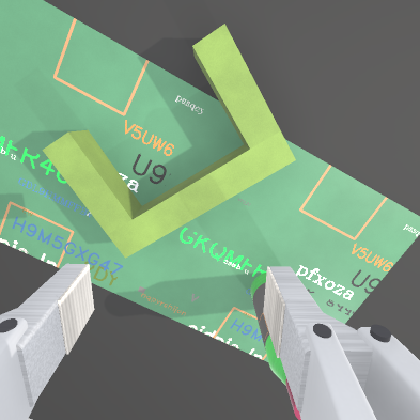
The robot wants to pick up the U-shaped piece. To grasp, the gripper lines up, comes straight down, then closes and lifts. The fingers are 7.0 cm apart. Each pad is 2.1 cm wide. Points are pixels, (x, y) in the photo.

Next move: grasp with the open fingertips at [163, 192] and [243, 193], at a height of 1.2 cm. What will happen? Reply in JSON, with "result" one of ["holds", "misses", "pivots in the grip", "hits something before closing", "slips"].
{"result": "hits something before closing"}
